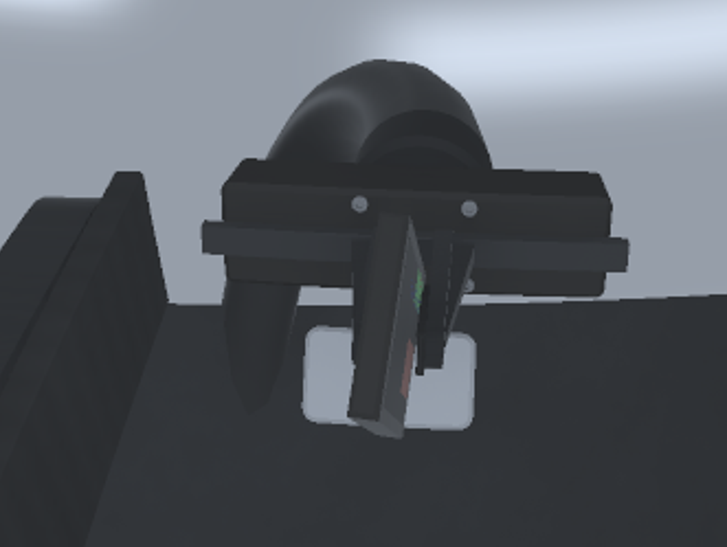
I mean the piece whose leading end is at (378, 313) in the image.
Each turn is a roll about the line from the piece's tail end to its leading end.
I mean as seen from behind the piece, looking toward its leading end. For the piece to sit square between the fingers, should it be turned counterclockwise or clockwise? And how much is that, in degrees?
5.3 degrees clockwise

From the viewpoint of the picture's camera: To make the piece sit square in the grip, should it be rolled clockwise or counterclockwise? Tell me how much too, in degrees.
5.3 degrees counterclockwise

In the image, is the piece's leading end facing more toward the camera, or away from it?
Toward
